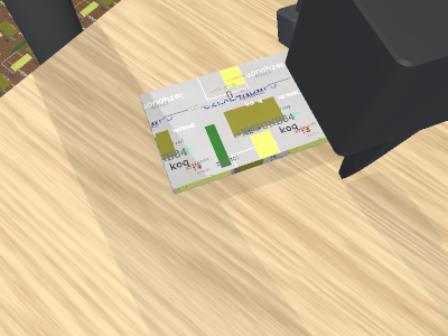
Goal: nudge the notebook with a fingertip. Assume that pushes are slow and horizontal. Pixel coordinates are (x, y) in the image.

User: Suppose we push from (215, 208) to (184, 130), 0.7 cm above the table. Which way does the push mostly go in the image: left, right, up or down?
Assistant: up

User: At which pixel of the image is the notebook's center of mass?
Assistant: (236, 117)

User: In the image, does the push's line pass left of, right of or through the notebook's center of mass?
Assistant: Left of it

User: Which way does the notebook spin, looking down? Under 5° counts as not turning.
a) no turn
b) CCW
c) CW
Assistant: c
